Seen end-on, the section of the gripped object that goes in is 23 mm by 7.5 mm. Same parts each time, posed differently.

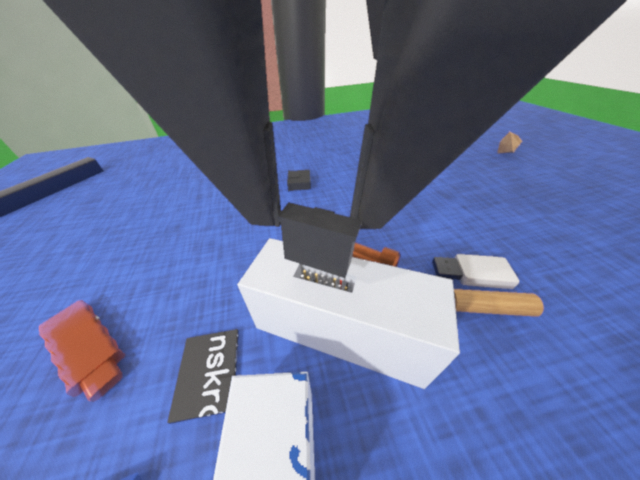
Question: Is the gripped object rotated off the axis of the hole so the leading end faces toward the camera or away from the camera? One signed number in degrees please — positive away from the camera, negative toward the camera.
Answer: +1.0
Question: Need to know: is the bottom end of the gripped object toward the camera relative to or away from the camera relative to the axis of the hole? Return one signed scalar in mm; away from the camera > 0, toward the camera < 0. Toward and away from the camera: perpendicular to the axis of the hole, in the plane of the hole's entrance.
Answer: +0.7
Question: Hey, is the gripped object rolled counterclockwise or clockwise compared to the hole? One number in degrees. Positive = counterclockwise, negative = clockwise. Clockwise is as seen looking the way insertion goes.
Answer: -1.5
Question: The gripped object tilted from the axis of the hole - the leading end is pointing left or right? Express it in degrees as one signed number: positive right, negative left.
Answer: -3.5
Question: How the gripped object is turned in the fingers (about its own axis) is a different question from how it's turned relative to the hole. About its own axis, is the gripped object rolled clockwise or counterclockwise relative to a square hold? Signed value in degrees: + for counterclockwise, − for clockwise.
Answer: -19.3
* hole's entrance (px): (324, 276)
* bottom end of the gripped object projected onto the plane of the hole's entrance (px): (317, 275)

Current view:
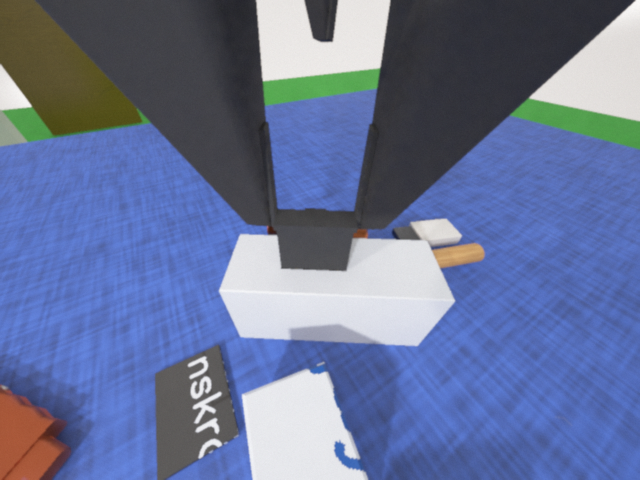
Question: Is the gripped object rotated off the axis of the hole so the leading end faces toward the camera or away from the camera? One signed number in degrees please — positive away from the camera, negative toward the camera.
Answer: 0.0
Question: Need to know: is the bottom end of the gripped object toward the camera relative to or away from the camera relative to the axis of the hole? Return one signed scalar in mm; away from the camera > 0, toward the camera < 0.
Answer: 0.0
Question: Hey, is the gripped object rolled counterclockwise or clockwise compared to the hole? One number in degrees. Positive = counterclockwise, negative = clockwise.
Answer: 0.0
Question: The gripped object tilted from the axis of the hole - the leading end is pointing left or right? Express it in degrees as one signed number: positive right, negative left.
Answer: 0.0
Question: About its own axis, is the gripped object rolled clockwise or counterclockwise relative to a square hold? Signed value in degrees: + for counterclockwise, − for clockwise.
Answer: 0.0
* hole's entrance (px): (313, 261)
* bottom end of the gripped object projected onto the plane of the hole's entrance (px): (313, 261)

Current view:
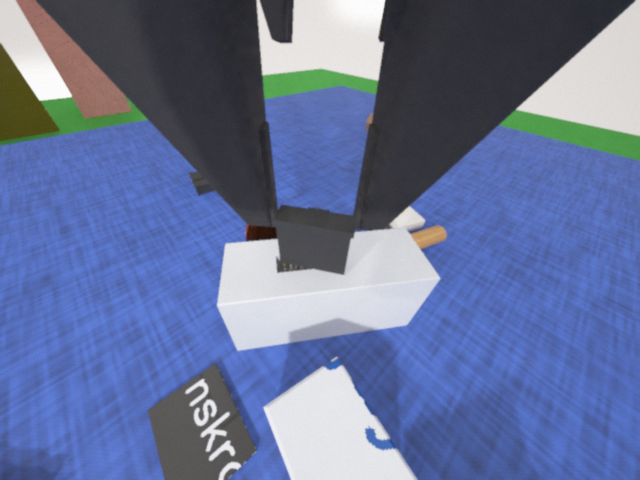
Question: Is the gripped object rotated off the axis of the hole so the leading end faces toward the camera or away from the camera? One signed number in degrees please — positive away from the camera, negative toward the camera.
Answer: +0.4
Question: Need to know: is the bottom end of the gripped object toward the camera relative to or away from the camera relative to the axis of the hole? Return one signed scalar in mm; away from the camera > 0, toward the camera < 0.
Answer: -0.4
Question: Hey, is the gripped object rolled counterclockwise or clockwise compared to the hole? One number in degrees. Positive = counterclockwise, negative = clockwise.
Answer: -23.3
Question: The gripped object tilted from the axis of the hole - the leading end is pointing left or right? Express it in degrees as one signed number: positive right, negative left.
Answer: +1.8
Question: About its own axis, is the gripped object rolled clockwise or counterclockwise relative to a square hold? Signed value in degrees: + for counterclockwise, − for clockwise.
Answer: -11.5
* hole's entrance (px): (308, 260)
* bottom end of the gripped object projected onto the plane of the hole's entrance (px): (313, 262)

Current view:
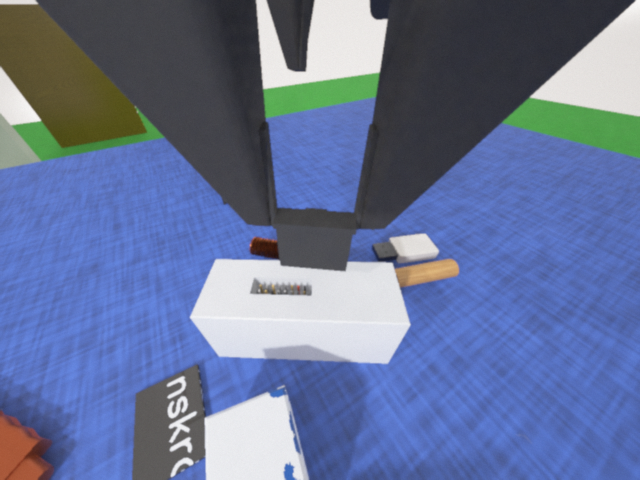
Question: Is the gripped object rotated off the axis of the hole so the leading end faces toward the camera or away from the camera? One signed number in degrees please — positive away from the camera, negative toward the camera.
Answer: +1.2
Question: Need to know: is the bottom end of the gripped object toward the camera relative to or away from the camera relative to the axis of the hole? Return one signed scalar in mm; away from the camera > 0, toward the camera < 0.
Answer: +1.8
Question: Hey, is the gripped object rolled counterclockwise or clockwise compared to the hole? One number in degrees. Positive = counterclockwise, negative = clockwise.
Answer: -3.5
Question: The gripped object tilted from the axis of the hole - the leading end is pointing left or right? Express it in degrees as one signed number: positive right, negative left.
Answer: -1.5
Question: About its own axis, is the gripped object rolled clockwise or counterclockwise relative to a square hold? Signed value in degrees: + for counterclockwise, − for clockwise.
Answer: -3.5
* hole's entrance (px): (281, 286)
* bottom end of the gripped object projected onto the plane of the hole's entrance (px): (313, 278)

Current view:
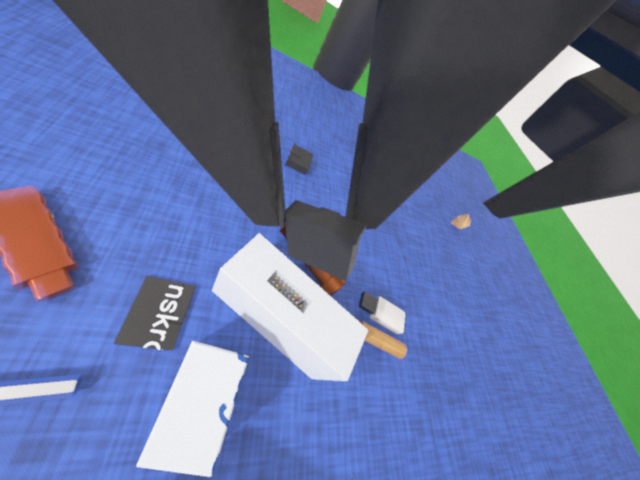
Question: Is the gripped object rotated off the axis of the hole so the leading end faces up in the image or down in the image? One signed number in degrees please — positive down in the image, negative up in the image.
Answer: +15.7
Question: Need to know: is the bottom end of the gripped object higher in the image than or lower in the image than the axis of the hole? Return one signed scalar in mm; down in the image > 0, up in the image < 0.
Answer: -1.3
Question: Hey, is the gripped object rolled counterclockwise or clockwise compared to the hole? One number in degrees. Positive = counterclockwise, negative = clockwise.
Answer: +1.4
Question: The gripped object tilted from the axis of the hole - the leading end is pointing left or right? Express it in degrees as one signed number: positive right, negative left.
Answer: +24.0
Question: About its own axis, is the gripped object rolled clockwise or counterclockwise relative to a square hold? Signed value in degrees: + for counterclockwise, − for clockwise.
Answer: -26.8
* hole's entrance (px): (289, 291)
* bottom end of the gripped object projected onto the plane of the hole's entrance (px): (286, 288)

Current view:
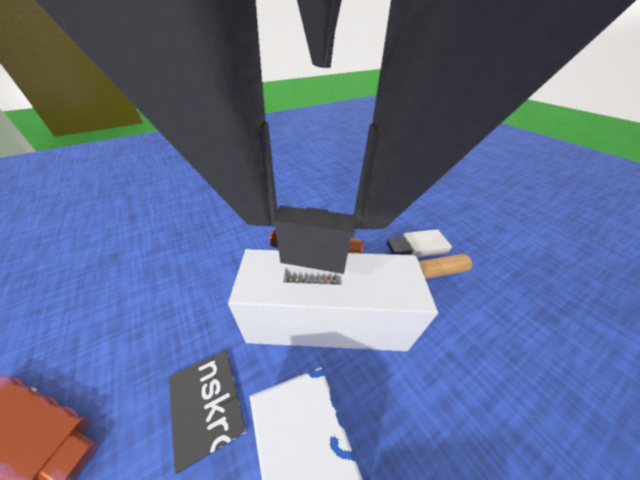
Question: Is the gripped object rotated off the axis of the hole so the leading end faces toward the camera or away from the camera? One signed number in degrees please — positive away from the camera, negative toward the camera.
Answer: 0.0
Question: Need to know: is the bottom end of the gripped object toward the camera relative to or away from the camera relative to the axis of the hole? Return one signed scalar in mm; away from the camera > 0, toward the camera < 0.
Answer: -1.9
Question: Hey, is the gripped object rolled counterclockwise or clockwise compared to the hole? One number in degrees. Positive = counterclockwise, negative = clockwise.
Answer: -9.5
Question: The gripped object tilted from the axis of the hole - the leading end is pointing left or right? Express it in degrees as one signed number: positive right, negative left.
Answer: 0.0
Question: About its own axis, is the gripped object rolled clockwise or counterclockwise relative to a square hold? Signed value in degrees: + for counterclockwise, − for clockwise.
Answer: -9.5
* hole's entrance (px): (312, 275)
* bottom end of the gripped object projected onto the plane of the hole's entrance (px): (312, 279)

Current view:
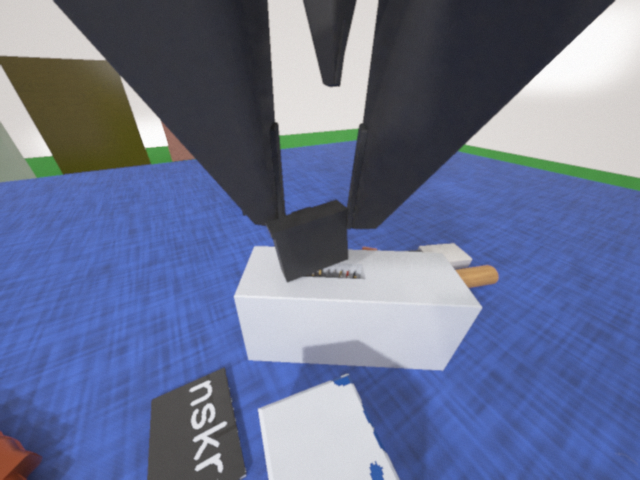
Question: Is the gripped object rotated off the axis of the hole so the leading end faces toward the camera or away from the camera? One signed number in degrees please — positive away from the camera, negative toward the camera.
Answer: +2.4
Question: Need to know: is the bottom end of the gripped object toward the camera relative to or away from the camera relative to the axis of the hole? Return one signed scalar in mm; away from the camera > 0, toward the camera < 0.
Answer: 0.0
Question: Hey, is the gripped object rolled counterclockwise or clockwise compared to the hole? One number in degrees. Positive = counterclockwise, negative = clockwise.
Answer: +23.9
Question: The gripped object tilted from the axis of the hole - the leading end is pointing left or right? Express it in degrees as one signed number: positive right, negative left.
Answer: +8.4
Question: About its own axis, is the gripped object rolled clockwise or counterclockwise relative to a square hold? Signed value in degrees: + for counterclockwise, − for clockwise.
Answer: +24.0
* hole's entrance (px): (330, 270)
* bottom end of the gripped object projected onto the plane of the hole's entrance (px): (314, 269)

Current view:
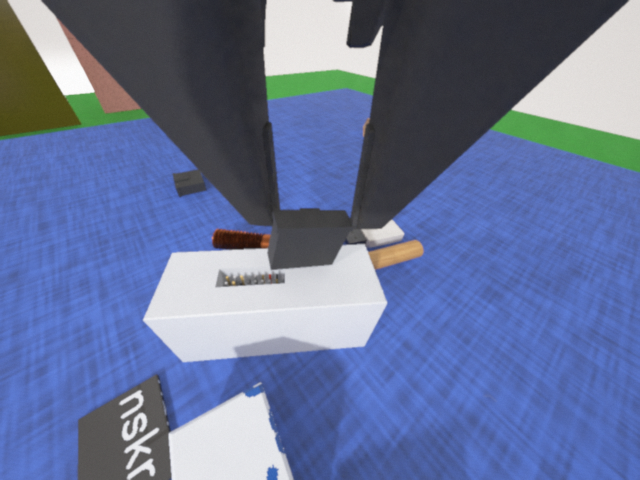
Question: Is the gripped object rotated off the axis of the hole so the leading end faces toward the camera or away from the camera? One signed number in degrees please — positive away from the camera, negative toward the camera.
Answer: +3.3
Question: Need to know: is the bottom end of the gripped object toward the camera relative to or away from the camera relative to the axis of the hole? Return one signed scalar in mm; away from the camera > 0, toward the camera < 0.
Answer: +2.9
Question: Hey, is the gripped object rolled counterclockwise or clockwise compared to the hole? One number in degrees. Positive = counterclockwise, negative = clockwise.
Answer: +10.5
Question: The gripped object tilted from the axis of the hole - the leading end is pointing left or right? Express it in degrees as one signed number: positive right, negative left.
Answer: -11.3
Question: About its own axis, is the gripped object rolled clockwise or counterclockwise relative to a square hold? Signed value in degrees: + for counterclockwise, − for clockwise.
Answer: +18.6
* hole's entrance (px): (251, 276)
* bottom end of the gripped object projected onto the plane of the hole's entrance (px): (299, 264)
